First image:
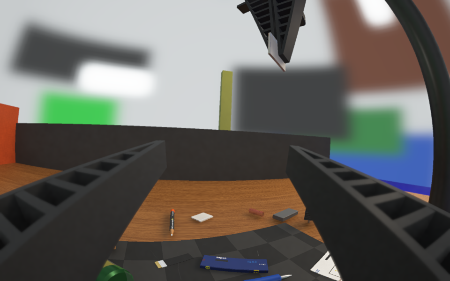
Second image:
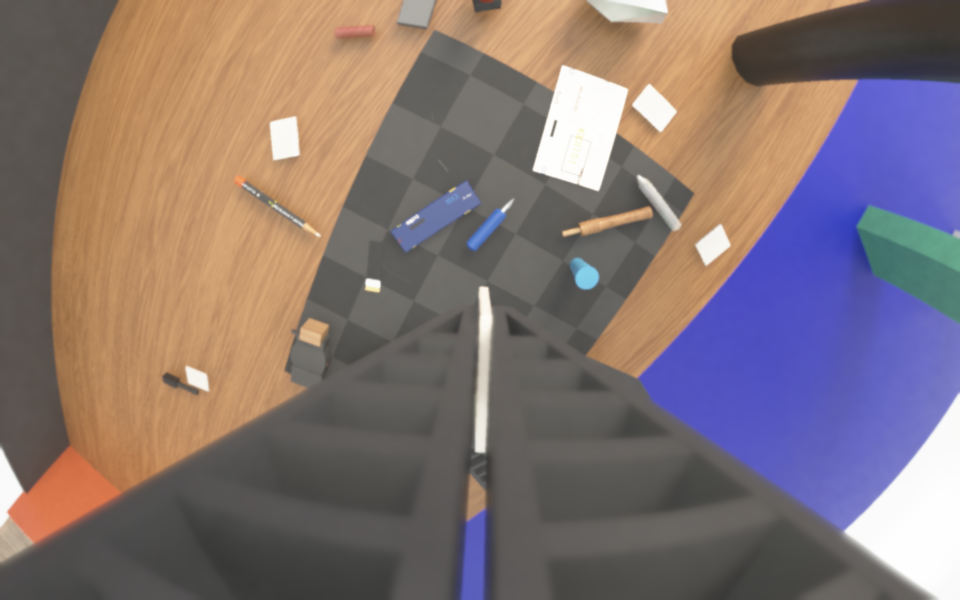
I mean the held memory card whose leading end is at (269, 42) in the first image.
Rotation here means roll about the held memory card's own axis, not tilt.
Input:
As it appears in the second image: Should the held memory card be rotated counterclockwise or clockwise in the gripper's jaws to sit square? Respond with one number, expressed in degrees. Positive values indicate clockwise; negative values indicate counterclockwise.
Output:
2
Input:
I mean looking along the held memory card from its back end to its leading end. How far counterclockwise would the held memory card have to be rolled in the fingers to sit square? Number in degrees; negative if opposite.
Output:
-2
